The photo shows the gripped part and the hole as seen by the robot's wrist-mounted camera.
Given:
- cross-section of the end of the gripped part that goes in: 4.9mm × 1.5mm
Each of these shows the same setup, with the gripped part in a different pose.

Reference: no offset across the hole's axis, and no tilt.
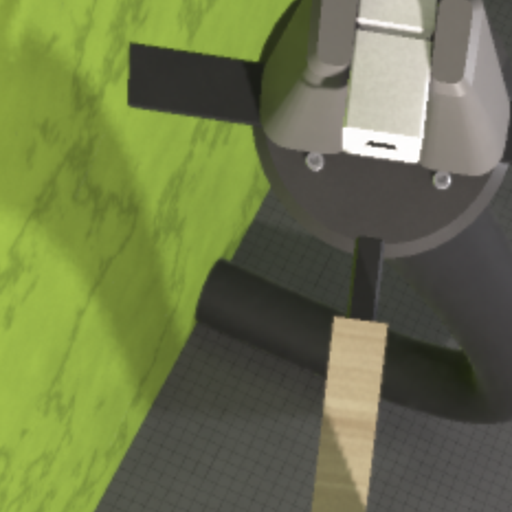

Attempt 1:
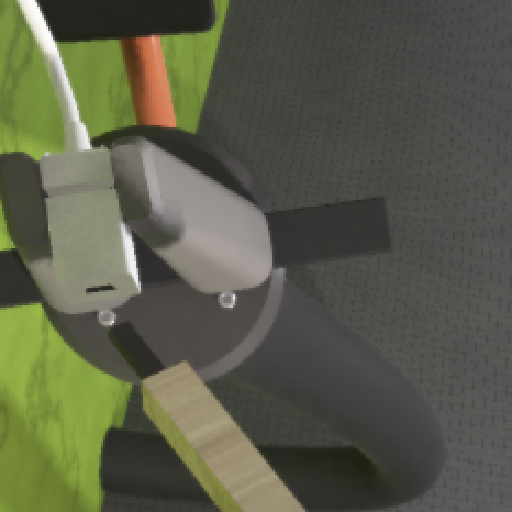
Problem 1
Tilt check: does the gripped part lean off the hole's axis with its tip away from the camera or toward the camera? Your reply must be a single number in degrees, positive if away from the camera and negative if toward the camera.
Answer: +17
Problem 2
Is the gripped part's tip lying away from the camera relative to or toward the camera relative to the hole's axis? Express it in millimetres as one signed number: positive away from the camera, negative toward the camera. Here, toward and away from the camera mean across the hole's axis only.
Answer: +0.9
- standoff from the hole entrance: 6.8 mm

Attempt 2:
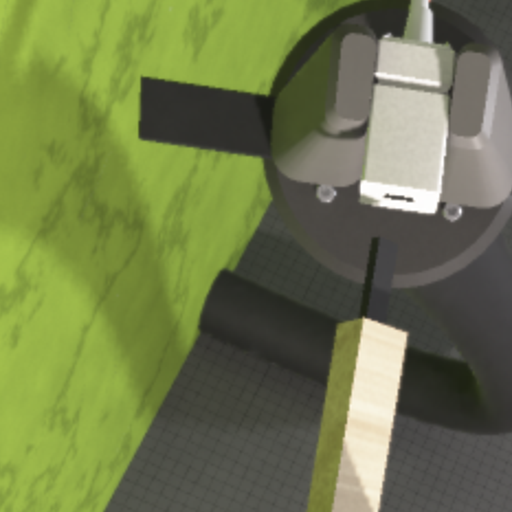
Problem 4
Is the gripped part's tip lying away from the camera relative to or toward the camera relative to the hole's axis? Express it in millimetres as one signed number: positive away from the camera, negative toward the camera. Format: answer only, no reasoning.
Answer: -0.1
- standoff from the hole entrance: 7.2 mm

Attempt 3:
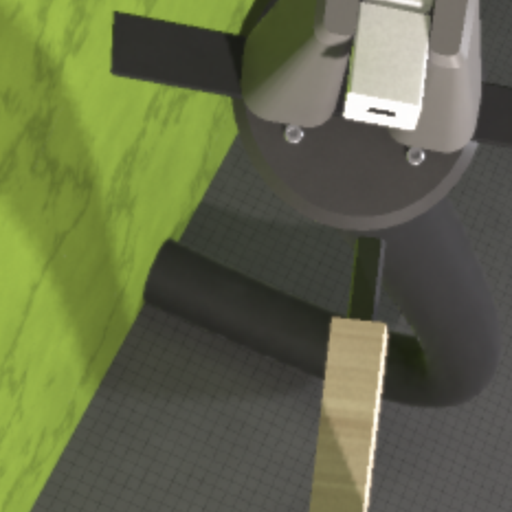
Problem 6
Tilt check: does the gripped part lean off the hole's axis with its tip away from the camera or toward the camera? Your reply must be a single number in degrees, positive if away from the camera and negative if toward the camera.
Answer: 0
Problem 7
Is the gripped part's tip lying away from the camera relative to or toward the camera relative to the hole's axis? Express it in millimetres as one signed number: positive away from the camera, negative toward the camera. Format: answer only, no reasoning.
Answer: -10.7
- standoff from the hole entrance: 25.6 mm

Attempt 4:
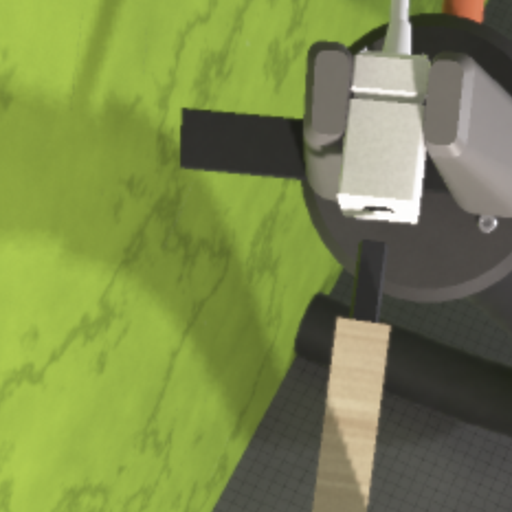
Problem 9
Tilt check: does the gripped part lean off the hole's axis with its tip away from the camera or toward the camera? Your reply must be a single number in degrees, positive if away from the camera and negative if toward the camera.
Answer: +1
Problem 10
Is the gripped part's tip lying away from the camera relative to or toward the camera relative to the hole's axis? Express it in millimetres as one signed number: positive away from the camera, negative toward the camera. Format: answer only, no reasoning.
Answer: +0.2
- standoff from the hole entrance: 5.4 mm

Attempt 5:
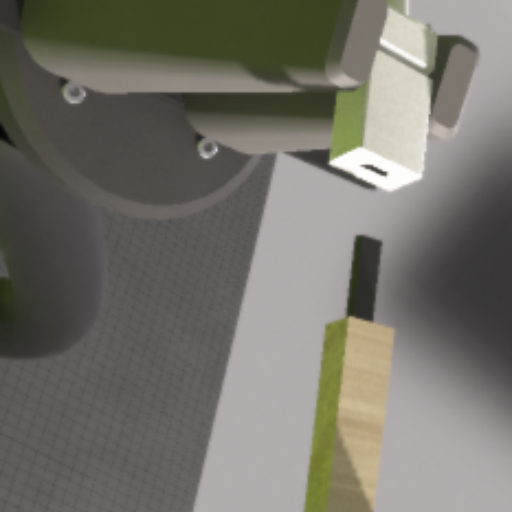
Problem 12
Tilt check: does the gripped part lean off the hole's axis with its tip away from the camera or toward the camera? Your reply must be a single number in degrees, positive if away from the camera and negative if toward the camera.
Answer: 0
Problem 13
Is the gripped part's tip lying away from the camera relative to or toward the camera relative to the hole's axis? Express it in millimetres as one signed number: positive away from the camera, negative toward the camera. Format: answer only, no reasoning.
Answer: +2.4
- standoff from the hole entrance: 10.0 mm

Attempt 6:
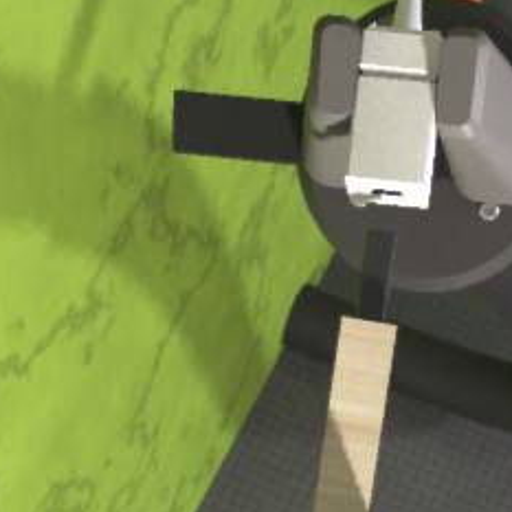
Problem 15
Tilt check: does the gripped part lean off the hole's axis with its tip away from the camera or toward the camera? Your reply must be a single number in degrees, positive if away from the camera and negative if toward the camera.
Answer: -6
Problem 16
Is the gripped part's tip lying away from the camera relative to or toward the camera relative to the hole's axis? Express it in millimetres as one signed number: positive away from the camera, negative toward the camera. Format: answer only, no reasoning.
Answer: 0.0
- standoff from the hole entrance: 6.2 mm

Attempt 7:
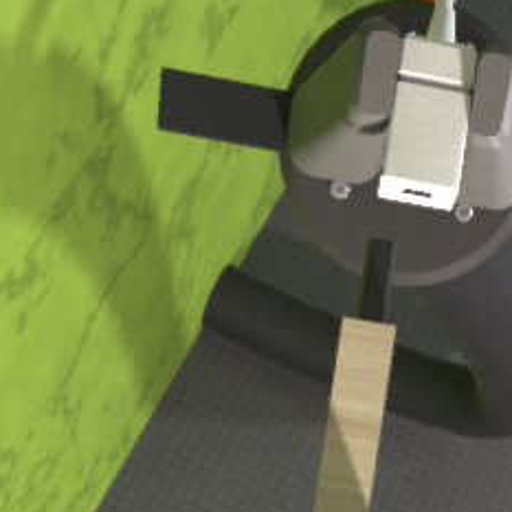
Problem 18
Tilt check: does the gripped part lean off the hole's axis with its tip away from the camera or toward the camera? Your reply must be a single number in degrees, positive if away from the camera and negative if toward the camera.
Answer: 0
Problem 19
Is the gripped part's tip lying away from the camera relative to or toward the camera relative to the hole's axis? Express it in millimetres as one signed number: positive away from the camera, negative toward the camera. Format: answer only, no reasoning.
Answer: -2.8
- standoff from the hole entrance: 9.7 mm
